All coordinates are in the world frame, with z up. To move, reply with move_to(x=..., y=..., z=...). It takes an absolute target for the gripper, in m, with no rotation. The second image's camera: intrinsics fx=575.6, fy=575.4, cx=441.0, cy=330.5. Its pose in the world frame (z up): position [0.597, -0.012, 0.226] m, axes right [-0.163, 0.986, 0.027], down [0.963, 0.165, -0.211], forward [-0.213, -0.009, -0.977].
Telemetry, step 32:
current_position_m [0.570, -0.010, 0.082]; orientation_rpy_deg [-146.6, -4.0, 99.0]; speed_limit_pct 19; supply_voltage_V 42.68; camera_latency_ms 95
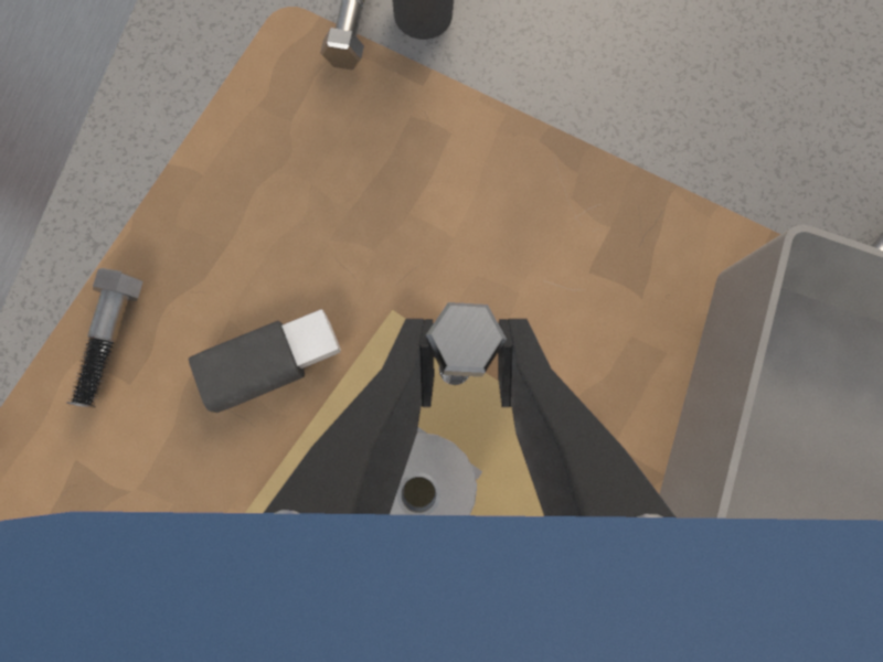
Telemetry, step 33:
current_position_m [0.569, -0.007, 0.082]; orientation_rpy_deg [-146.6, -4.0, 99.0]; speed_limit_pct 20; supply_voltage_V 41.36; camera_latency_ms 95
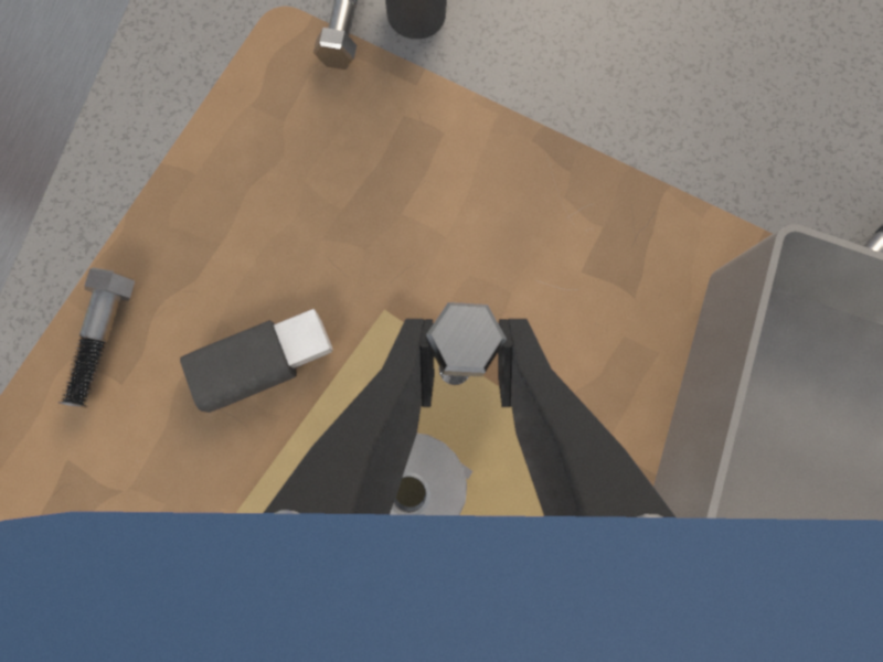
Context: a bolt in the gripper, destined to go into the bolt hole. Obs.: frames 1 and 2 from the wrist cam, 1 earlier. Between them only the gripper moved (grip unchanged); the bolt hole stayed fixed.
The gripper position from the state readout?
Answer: [0.569, -0.007, 0.082]
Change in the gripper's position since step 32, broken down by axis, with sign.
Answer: [-0.001, 0.003, 0.000]
